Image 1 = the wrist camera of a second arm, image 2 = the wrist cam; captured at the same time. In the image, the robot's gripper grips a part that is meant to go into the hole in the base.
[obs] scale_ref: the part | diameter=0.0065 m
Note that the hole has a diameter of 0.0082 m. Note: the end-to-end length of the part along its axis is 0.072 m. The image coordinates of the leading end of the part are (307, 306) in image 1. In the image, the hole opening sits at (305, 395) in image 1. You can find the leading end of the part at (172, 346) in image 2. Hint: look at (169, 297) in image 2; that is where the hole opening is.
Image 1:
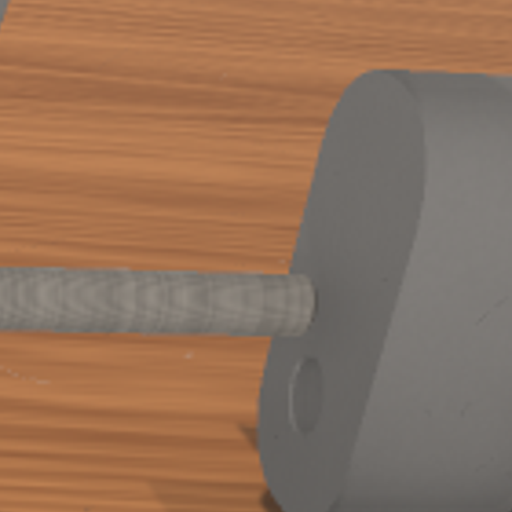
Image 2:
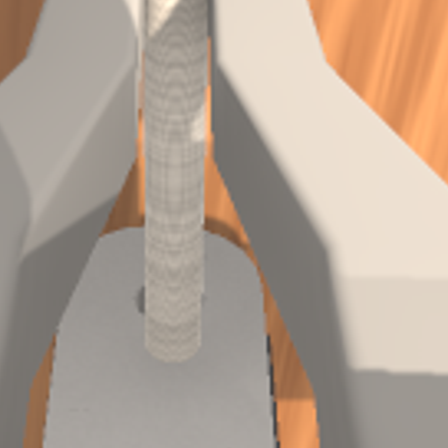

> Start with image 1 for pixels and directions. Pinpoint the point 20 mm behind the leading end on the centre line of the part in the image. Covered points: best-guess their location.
(133, 301)
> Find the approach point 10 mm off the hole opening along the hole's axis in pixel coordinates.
(221, 394)
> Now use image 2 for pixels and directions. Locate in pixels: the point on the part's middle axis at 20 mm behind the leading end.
(173, 211)
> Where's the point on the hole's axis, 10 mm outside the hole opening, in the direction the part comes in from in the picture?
(170, 235)
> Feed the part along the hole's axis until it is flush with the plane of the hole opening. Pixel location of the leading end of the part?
(172, 361)
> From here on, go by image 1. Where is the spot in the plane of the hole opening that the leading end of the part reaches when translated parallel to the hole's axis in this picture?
(327, 306)
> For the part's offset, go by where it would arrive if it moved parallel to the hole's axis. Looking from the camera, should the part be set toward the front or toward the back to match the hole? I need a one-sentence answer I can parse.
It should be set toward the back.
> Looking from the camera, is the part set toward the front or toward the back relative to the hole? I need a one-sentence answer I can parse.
It is set toward the front.
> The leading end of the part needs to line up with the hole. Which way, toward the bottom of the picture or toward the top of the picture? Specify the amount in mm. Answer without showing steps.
Down, 9.5 mm
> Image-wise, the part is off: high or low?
High
